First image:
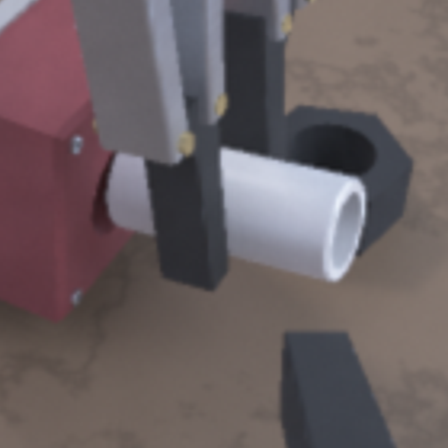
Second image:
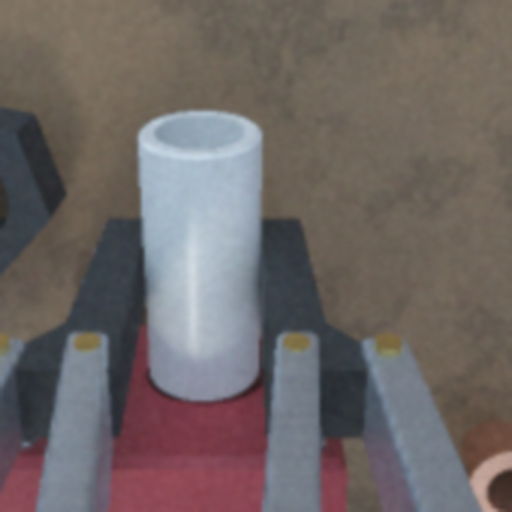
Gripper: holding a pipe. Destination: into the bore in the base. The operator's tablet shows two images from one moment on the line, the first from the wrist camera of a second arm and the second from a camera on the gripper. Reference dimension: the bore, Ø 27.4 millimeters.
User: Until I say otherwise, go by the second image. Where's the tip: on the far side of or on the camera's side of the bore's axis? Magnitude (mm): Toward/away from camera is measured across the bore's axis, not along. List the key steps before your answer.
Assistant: The second image: tip at (204, 364), bore at (206, 372)
The first image: tip at (132, 178), bore at (119, 184)
Let g be the gap along the axis, d the offset away from the second image's camera, and s the offset to the right in the second image
s ≈ -0.5 mm
In the second image it looks 1.6 mm out along the axis: 0.87 g + 0.49 d = 1.6
In the first image it looks -2.3 mm across the axis (down is positive): 0.69 d + 0.73 s = -2.3
Solving: g = 3.4 mm, d = -2.8 mm
Answer: Camera's side, 2.8 mm

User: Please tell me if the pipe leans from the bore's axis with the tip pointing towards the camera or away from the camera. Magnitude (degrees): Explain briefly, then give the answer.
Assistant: If it were straight, the pipe would be seen about 61° from end-on
It's seen about 53° from end-on
Its tail end leans 61 - 53 = 8° towards the camera, so its tip points away from the camera
Answer: Away, 8°

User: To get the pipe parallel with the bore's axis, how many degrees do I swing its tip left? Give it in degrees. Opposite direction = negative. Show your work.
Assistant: Tip at (204, 364)
50 mm back along its center line: (200, 158)
If it were straight, that would be at (203, 146)
The difference has a component of 2.7 px left
At about 4.93 px/mm, that's 2.7 / 4.93 = 0.5 mm
Its tail end leans asin(0.5 / 50) = 1° that way, so its tip points right
Answer: +1
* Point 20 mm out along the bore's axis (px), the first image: (191, 211)
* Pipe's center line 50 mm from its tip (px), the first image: (323, 225)
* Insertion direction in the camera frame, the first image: [-0.88, -0.34, 0.34]
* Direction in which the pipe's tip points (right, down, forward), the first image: [-0.87, -0.23, 0.43]
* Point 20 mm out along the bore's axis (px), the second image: (206, 290)
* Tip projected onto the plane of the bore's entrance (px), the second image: (204, 378)
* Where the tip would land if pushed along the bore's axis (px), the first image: (120, 174)

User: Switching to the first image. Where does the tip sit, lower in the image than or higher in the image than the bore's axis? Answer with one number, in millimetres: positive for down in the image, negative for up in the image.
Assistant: -2.3
